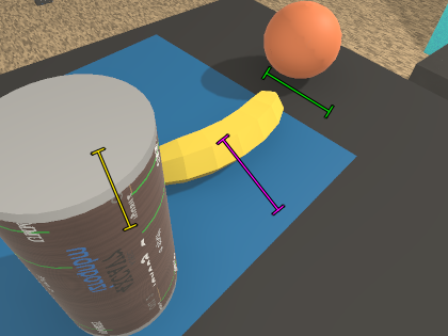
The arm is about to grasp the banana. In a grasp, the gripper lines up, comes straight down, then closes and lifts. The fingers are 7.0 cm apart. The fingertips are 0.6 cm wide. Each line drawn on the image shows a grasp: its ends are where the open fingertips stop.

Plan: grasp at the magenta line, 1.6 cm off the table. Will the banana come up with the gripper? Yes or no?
No
